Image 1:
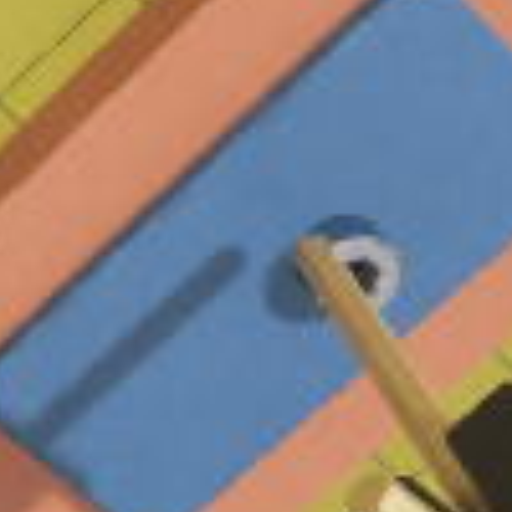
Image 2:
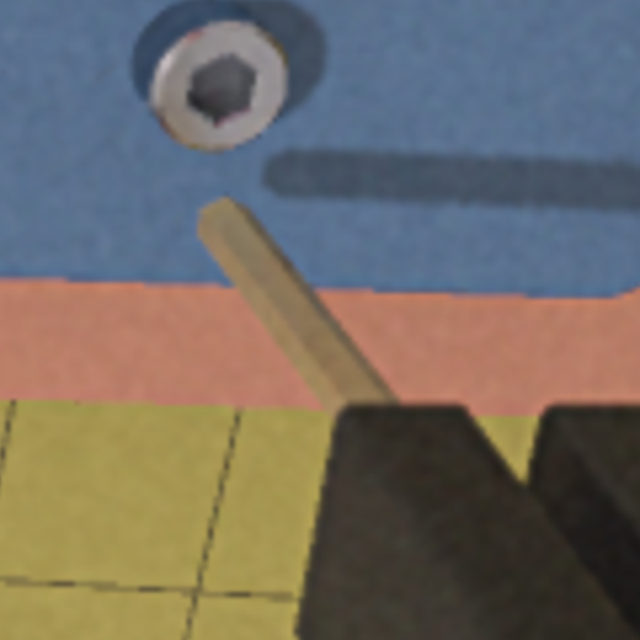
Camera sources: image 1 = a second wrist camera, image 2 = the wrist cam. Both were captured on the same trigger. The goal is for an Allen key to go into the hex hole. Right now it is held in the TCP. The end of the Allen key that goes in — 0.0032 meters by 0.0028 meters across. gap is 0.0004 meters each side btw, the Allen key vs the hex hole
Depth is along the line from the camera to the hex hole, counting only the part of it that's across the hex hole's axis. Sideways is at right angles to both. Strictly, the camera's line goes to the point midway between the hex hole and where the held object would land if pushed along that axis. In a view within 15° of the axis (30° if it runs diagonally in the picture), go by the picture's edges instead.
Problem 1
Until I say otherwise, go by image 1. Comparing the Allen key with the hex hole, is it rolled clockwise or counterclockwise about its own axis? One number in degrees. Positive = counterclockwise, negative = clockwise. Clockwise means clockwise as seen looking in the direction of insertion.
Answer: 2

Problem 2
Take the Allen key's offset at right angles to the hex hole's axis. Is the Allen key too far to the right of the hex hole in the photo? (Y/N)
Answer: N

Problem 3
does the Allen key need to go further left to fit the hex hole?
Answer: no

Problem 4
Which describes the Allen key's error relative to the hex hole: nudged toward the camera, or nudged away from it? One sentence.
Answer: It's nudged toward the camera.

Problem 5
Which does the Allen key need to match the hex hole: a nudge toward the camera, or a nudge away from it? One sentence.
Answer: It needs a nudge away from the camera.

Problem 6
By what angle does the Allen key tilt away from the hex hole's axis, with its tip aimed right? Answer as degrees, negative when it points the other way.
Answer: 1

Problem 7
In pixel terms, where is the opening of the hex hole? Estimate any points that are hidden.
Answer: [357, 281]

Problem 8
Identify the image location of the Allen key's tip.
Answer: [310, 249]

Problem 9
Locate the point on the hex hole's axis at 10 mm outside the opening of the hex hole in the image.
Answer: [398, 335]

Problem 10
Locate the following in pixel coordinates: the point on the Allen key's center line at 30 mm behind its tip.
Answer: [436, 436]

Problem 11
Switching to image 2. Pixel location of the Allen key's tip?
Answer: [222, 219]

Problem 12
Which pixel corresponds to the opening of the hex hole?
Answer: [223, 90]

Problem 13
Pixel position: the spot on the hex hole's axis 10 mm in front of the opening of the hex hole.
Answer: [277, 156]

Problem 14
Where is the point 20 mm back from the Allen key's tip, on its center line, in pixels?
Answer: [341, 377]

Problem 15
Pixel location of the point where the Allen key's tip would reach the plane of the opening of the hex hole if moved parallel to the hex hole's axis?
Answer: [208, 201]

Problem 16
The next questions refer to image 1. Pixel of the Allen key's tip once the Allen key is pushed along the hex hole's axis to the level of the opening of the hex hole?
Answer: [301, 236]
